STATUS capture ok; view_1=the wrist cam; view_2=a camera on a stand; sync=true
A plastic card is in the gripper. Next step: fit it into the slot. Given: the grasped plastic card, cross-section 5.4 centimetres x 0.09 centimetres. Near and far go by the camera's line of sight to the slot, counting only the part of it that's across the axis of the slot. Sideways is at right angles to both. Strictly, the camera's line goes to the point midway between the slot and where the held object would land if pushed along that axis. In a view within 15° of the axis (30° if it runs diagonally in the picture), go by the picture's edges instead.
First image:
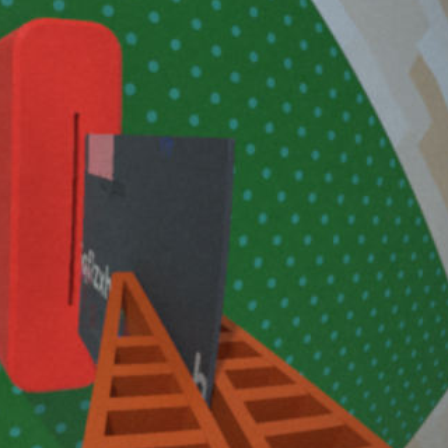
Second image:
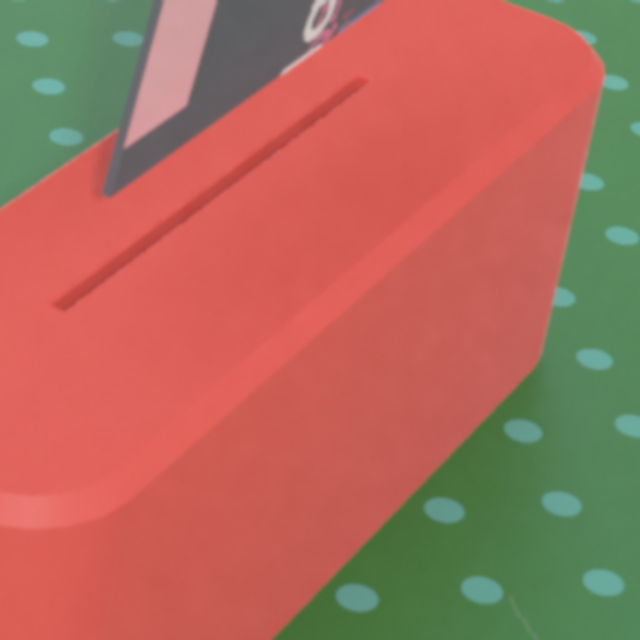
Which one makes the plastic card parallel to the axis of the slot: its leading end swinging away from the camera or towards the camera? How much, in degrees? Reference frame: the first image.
9 deg towards

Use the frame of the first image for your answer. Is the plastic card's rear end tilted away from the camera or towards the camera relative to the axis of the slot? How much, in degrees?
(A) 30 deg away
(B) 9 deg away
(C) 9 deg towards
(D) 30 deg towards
C

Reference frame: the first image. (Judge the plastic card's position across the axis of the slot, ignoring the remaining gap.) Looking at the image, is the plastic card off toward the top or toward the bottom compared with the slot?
It's off toward the bottom of the image.

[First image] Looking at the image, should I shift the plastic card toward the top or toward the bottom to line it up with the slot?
Shift it toward the top of the image.
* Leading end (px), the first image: (83, 236)
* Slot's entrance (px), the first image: (75, 211)
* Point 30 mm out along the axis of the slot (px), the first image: (119, 229)
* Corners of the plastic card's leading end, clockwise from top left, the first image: (84, 139), (88, 139), (80, 328), (77, 328)
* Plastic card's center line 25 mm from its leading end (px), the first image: (105, 255)
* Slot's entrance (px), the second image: (224, 181)
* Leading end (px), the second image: (267, 81)
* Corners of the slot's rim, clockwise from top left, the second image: (55, 298), (354, 76), (367, 81), (69, 305)
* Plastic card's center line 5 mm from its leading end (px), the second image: (282, 35)
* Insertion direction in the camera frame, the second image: [-0.12, 0.79, 0.61]
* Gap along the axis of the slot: 8 mm
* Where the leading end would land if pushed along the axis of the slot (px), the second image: (257, 160)
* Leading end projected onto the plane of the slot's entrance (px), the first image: (73, 230)
